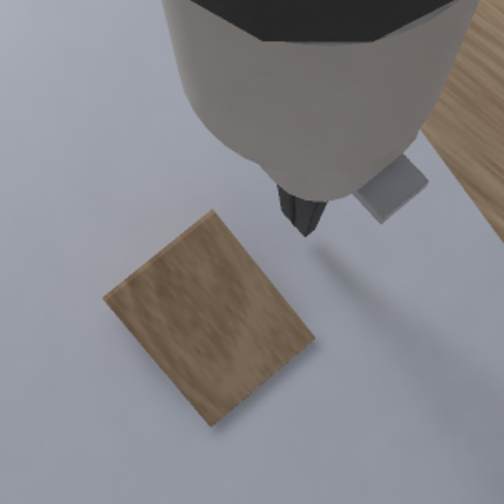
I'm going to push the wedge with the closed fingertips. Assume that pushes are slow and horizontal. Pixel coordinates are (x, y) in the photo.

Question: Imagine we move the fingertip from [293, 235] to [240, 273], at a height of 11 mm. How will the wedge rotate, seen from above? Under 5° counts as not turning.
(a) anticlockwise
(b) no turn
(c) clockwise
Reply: b
